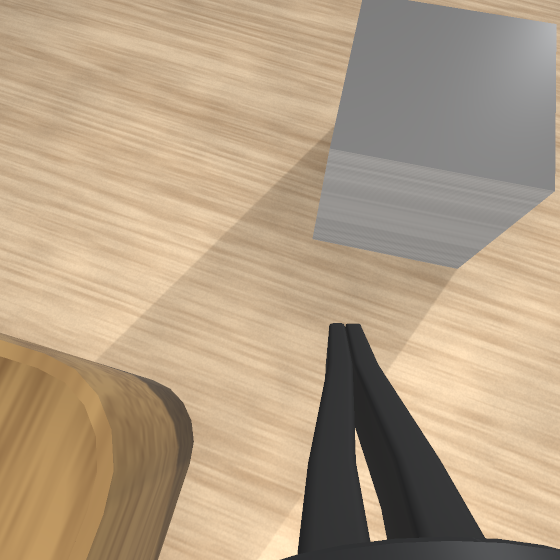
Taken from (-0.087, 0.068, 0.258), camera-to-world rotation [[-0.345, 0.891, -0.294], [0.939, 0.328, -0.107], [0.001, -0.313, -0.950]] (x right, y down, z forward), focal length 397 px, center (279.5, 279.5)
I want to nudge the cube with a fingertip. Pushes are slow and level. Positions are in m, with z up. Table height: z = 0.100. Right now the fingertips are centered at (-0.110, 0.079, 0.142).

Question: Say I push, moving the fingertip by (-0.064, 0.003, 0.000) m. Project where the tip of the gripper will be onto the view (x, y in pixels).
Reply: (406, 172)

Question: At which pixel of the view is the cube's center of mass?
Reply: (416, 147)

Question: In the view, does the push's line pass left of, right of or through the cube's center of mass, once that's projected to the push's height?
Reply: Through it

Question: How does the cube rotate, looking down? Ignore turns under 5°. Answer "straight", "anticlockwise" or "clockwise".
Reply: straight

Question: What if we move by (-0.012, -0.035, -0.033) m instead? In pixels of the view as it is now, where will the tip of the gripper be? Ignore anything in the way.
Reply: (254, 298)

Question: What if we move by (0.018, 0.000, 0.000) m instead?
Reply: (323, 406)

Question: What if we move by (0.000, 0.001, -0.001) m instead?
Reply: (346, 348)

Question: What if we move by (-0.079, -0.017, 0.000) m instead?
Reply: (362, 120)
